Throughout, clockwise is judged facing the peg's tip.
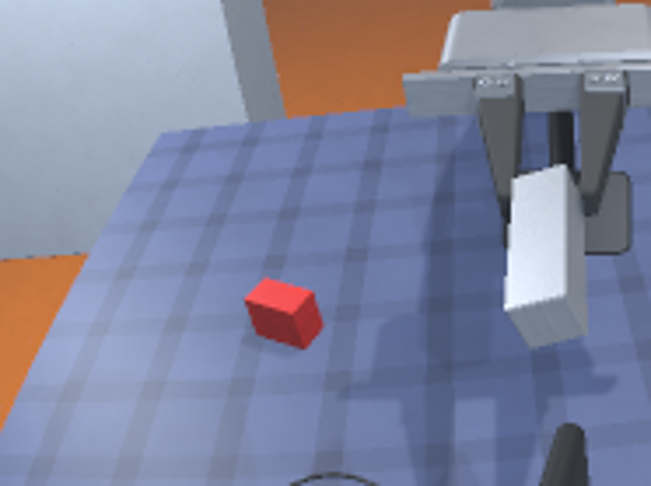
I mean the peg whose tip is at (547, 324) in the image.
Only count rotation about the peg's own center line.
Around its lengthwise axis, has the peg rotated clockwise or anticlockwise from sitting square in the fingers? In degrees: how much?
17 degrees anticlockwise
